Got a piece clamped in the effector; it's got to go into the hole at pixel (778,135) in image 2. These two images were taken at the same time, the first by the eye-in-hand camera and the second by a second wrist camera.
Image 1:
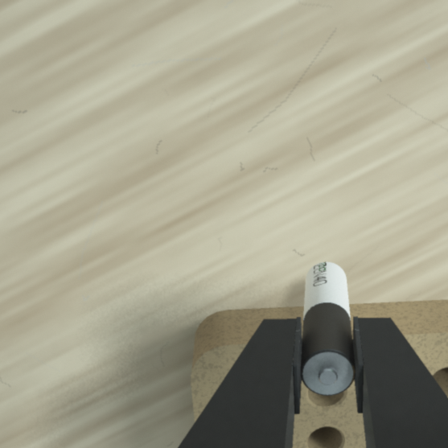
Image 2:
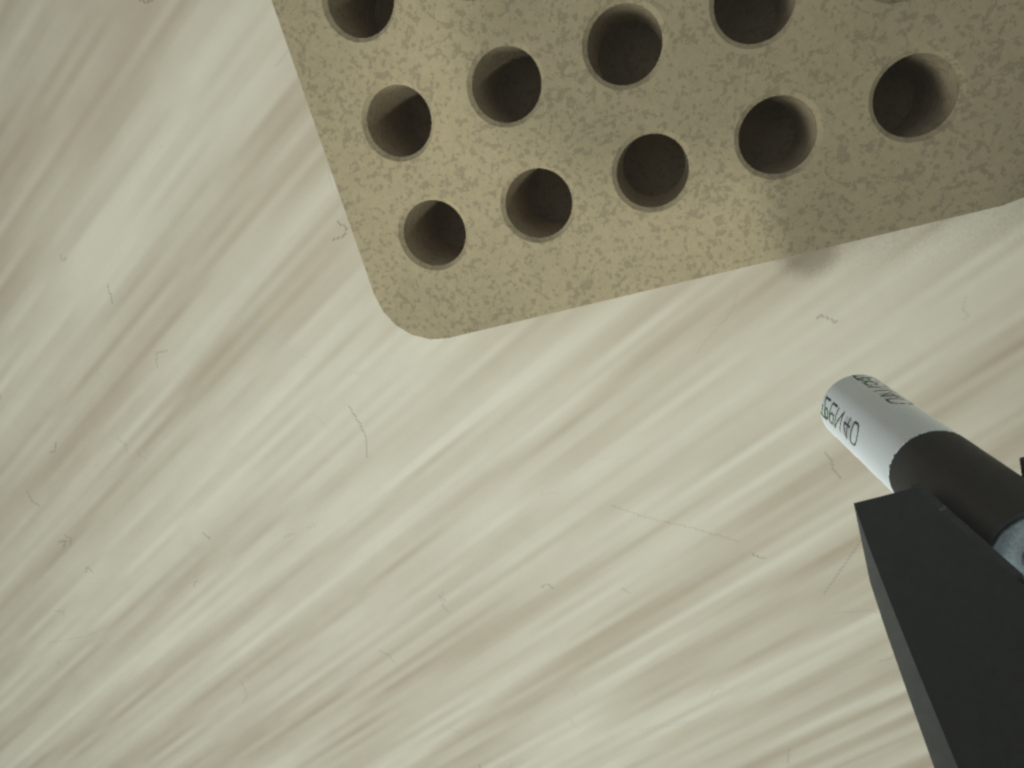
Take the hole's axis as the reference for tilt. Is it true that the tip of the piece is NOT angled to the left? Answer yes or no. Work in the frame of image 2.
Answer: no

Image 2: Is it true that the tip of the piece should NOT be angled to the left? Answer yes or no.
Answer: yes

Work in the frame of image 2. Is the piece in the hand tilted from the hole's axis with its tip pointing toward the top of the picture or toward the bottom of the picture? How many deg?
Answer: 3° down

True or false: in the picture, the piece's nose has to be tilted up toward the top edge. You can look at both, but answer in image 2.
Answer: True

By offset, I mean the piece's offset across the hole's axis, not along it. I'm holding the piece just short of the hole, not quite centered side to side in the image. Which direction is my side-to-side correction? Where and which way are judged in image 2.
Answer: Leftward.

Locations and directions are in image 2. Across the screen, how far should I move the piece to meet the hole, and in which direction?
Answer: 14.8 mm to the left

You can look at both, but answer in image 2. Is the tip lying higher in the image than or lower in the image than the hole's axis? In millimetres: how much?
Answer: 39.4 mm lower
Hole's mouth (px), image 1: (326, 392)
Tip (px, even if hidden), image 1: (326, 280)
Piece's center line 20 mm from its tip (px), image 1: (326, 315)
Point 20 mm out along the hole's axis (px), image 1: (338, 433)
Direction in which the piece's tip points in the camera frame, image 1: [-0.02, -0.45, 0.89]
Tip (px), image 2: (854, 406)
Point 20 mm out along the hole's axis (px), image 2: (801, 137)
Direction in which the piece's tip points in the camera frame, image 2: [0.06, -0.30, 0.95]
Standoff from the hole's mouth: 10.1 mm
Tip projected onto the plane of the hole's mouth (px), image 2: (839, 383)
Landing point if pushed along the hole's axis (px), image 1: (320, 265)

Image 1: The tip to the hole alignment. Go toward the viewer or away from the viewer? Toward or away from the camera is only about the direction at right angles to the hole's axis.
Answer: Away
